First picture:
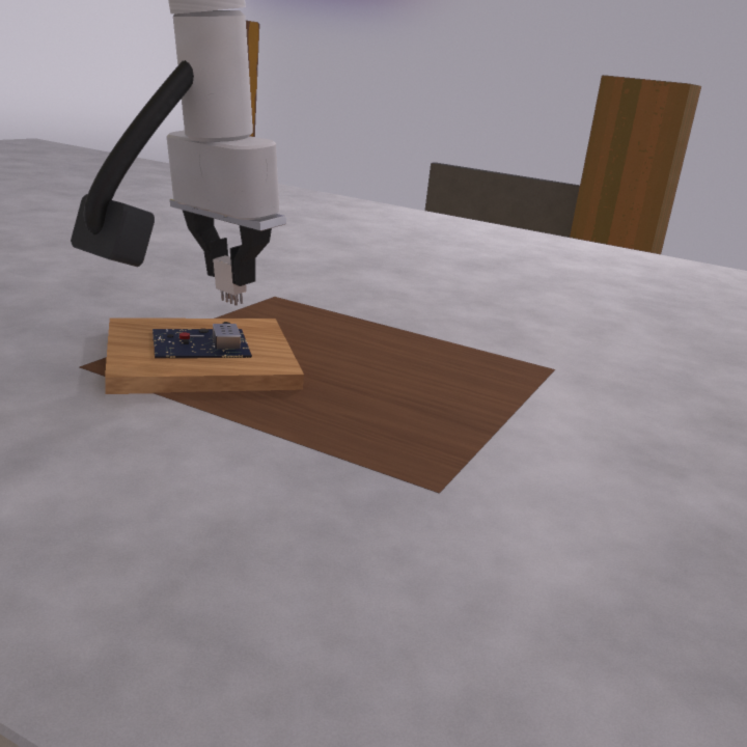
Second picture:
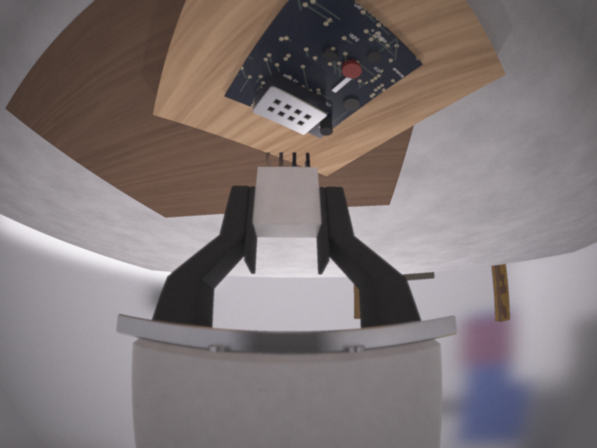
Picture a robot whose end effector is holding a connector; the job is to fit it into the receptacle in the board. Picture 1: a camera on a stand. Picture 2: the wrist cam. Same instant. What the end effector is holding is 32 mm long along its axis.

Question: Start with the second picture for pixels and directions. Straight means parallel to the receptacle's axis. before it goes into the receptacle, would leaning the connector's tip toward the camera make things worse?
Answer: no
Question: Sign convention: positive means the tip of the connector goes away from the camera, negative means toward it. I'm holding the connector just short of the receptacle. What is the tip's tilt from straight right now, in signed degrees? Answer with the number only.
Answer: 7
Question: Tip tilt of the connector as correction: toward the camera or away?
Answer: As correction, the tip should be tilted 7° toward the camera.
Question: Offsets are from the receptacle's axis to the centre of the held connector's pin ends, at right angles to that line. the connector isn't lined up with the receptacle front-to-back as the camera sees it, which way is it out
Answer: back, away from the camera
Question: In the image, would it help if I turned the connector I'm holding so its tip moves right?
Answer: Yes
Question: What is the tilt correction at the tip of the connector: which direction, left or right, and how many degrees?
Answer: Right, 2°
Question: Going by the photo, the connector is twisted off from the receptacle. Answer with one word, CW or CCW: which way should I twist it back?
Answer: CW
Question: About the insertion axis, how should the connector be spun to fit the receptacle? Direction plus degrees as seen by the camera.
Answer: CW 32°
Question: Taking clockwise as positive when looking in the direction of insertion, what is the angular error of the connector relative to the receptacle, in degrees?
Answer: -32°
